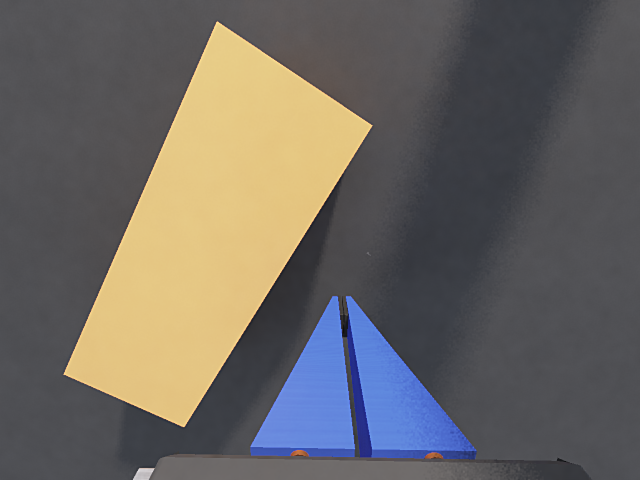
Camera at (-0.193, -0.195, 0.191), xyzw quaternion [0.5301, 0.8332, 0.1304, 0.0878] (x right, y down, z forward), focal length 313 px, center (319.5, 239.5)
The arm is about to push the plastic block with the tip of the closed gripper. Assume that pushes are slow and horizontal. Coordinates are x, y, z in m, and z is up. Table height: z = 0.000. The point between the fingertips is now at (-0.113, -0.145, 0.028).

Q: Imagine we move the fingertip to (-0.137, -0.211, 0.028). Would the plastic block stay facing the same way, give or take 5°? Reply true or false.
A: false

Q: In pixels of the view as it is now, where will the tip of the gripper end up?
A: (250, 225)
